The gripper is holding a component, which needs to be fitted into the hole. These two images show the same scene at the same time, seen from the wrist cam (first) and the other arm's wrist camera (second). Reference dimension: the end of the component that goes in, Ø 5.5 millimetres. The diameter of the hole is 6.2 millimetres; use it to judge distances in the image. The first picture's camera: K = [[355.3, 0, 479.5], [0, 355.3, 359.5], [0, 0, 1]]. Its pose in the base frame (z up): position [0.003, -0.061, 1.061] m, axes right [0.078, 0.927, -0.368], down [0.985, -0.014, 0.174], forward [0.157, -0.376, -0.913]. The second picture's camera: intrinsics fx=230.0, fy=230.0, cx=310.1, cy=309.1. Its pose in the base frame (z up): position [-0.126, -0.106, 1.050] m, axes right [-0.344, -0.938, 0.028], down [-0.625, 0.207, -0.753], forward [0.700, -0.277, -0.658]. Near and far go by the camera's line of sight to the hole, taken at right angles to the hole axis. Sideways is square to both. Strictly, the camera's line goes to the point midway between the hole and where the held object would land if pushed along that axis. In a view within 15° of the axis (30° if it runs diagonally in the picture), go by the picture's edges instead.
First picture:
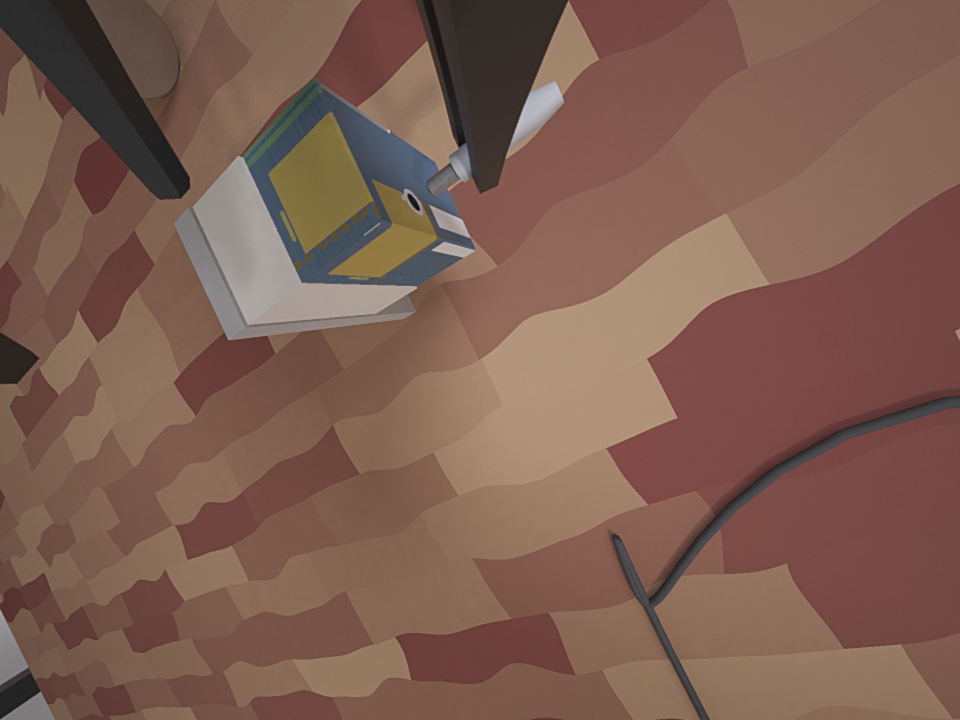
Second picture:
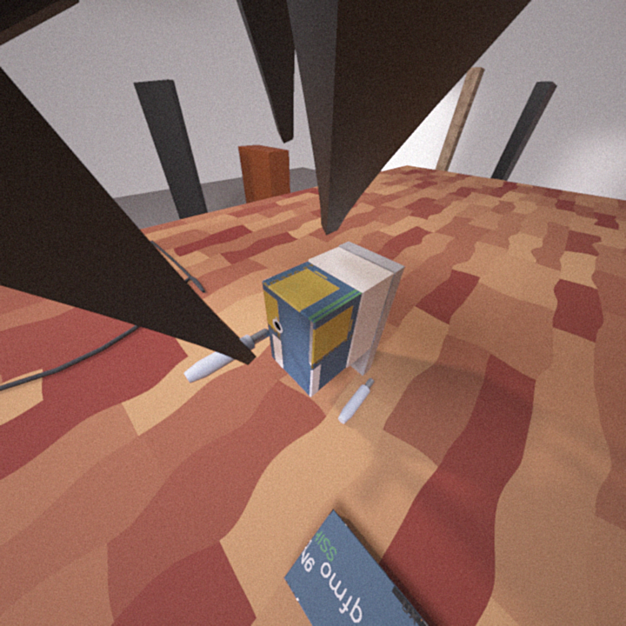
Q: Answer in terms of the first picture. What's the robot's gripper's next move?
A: It's lined up and straight, so slide it straight in.
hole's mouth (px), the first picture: (413, 202)
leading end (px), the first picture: (429, 190)
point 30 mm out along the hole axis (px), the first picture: (491, 144)
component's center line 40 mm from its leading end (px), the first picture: (542, 104)
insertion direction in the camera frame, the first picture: [-0.83, 0.39, 0.41]
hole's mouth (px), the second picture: (277, 325)
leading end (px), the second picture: (267, 331)
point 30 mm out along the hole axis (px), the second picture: (230, 353)
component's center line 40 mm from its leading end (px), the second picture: (197, 372)
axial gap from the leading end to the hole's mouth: 7 mm
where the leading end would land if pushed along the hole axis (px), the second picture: (277, 326)
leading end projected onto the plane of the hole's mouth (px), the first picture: (413, 202)
